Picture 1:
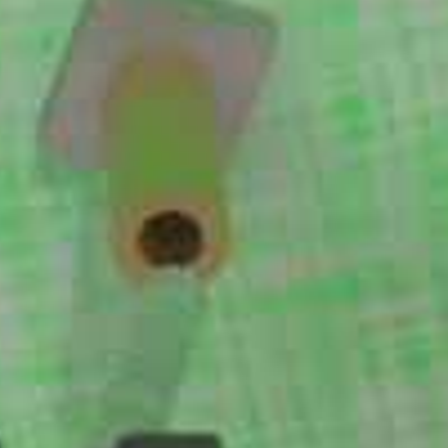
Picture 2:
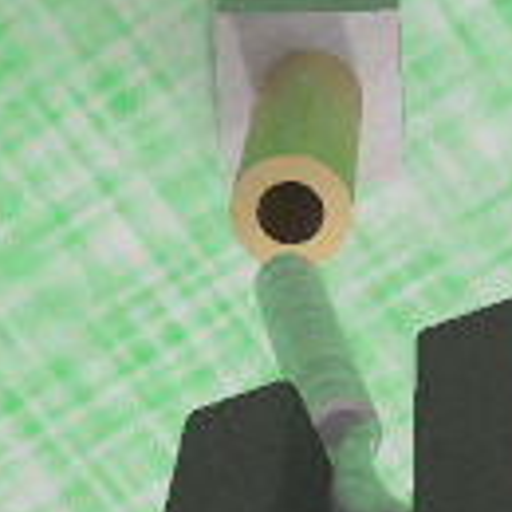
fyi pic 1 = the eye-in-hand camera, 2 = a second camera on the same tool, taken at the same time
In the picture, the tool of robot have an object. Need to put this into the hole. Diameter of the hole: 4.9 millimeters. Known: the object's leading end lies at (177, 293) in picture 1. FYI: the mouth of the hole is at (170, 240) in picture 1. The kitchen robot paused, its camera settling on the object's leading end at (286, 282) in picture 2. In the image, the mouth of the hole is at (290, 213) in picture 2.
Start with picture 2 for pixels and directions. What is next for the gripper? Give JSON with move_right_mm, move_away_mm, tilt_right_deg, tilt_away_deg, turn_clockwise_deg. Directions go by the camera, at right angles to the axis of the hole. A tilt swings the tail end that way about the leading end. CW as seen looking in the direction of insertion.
{"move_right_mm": -0.5, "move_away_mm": -0.9, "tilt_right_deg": -11, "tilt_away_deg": 5, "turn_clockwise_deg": 0}

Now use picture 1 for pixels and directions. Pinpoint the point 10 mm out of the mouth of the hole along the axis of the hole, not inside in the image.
(176, 307)

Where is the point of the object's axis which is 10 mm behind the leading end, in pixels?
(153, 361)

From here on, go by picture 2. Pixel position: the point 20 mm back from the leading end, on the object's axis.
(331, 404)

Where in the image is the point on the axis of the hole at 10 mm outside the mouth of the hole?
(280, 269)

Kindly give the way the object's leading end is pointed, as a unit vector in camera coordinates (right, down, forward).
[-0.20, -0.20, 0.96]

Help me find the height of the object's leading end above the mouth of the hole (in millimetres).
9.8

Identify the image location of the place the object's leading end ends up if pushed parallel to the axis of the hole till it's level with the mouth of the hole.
(295, 226)

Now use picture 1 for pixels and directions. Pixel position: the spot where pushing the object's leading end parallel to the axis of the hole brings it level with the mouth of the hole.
(171, 227)

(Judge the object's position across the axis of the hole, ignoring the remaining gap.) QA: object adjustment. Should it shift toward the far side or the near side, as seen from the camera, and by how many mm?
Far side, 1.1 mm

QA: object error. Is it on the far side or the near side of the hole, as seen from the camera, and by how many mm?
Near side, 1.1 mm
